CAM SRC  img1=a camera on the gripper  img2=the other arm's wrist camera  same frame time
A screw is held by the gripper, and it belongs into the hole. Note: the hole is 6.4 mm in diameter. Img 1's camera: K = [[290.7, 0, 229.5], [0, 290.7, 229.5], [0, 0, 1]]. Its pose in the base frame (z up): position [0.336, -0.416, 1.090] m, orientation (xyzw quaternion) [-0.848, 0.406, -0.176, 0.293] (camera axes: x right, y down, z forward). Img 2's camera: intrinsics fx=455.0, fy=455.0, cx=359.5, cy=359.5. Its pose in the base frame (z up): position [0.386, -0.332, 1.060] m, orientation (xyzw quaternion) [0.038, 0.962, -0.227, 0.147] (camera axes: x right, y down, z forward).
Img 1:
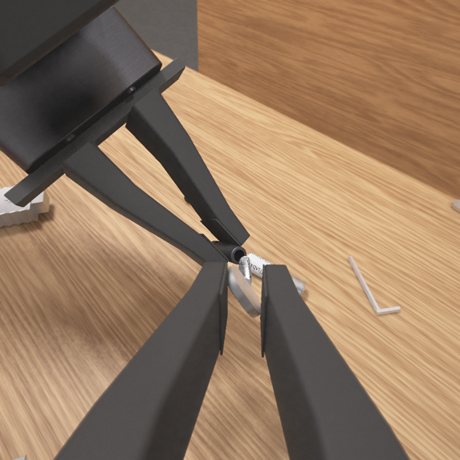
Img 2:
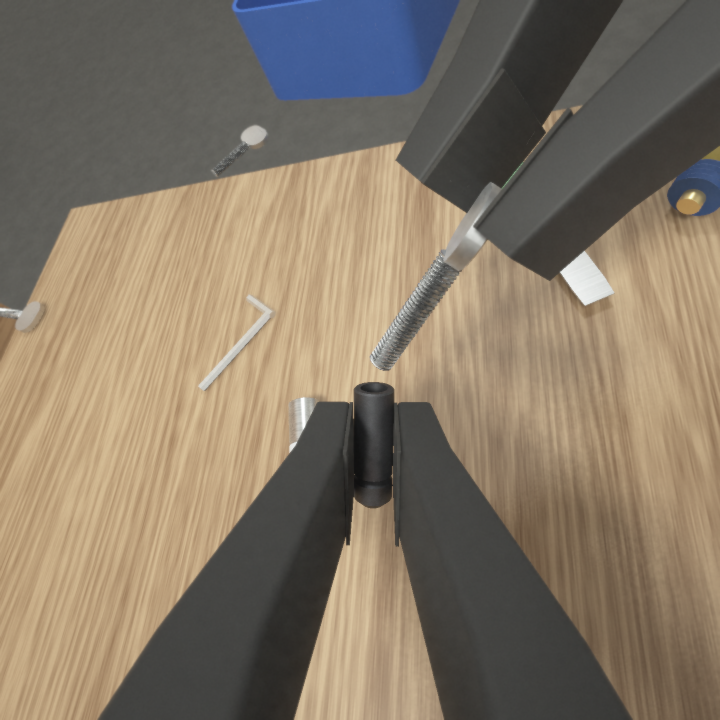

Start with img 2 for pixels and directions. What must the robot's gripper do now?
Tilt the screw's back end 28° left and 20° to the far side, pivoting on its tip. Move the screw 1.3 mm left and 1.6 mm to the near side. Then push it straight in.
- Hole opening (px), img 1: [239, 255]
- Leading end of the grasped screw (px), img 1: [245, 261]
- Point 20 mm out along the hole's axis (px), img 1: [262, 262]
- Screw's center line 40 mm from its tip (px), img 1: [243, 295]
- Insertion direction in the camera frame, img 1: [-0.49, -0.08, 0.87]
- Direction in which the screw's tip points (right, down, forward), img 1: [0.07, -0.20, 0.98]
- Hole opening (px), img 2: [374, 387]
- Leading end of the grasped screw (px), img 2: [380, 362]
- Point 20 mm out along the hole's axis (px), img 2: [375, 301]
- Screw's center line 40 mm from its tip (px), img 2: [486, 210]
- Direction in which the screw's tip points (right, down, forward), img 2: [-0.47, 0.71, 0.53]
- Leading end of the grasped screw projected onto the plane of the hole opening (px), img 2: [379, 385]
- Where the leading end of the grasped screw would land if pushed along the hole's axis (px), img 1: [239, 259]

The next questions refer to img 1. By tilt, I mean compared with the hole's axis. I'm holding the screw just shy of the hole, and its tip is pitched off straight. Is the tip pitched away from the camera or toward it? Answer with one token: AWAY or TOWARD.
AWAY

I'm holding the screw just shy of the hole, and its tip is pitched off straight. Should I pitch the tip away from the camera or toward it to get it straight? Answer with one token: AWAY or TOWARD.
TOWARD

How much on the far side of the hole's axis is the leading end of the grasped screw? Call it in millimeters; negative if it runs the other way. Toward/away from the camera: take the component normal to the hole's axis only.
0.8

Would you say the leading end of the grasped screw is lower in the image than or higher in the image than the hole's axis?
Lower

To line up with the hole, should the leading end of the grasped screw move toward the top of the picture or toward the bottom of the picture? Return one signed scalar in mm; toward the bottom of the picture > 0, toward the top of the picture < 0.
-1.9
